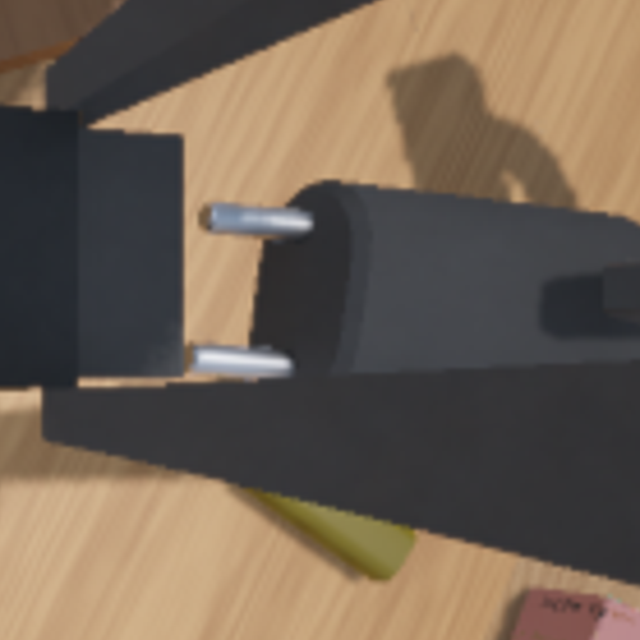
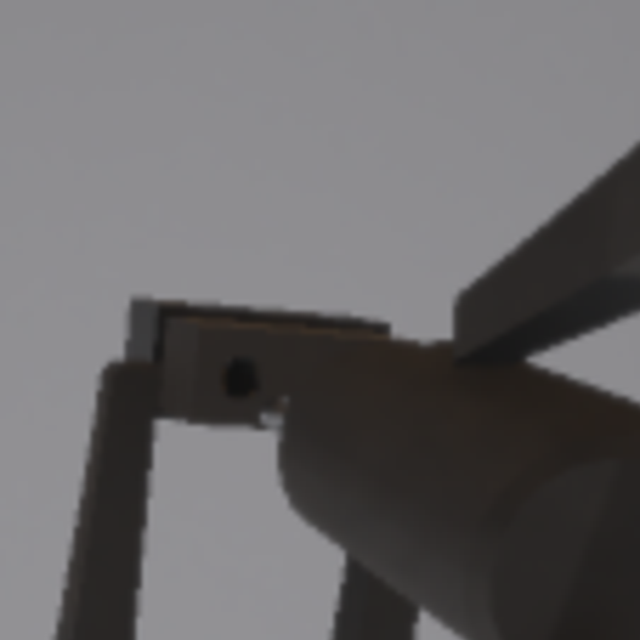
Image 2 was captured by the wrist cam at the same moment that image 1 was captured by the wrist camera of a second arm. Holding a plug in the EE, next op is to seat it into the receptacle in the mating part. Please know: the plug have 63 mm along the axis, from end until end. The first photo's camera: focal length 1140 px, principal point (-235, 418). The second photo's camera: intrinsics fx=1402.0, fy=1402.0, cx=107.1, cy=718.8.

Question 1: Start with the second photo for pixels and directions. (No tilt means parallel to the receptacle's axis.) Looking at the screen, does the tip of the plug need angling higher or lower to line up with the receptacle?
Lower
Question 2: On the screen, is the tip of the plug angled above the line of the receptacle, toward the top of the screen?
Yes
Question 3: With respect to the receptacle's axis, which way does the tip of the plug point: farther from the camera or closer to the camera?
closer
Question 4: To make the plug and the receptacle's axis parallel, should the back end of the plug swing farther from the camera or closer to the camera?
closer
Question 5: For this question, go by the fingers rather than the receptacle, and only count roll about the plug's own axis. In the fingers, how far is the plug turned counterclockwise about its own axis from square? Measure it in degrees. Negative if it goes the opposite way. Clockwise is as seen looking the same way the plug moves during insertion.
8
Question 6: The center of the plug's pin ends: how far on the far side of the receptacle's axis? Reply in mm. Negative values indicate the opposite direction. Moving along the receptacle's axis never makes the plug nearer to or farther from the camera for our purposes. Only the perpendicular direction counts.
3.9
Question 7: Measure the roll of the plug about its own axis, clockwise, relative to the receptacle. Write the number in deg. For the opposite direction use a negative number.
-6
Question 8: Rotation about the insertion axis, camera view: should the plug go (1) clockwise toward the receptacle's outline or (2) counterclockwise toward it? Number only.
1
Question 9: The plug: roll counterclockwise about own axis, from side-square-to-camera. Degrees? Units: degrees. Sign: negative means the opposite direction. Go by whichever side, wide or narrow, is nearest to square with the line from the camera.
28
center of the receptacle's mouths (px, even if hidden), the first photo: (154, 262)
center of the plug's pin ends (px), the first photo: (195, 287)
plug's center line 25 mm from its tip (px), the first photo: (359, 303)
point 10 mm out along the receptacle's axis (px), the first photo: (217, 265)
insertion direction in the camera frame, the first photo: [-0.96, 0.00, -0.27]
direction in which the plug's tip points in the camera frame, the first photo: [-0.98, -0.07, -0.19]
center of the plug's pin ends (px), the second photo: (344, 409)
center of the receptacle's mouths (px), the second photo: (309, 383)
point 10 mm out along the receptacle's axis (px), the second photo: (337, 392)
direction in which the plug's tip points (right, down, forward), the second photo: [-0.27, -0.42, 0.87]
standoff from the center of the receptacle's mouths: 4.6 mm
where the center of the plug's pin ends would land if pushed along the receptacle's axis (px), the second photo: (331, 404)
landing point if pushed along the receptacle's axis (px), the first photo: (165, 286)
